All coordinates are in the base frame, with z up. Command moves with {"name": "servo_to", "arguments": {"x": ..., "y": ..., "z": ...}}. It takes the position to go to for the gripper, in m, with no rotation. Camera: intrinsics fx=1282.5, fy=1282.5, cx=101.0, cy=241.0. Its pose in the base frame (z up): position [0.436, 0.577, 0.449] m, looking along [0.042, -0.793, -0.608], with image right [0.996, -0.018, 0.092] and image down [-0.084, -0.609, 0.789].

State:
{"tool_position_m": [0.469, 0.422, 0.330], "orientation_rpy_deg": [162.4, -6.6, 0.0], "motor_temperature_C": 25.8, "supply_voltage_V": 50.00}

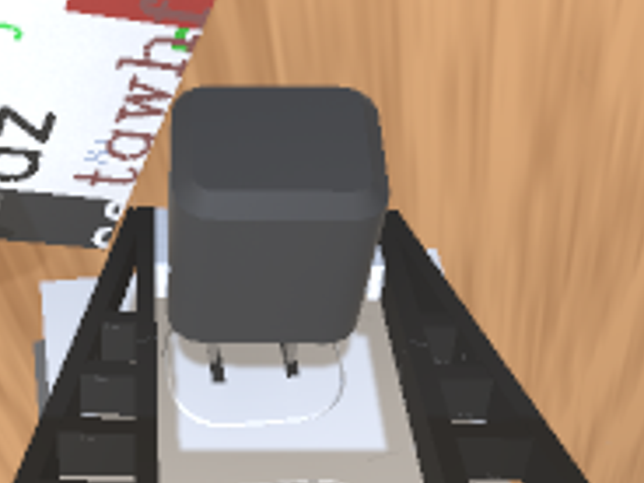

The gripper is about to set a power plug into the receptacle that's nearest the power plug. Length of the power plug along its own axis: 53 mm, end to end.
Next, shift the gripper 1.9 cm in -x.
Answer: {"name": "servo_to", "arguments": {"x": 0.450, "y": 0.422, "z": 0.330}}

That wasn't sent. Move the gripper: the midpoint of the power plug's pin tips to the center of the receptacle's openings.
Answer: {"name": "servo_to", "arguments": {"x": 0.470, "y": 0.416, "z": 0.329}}
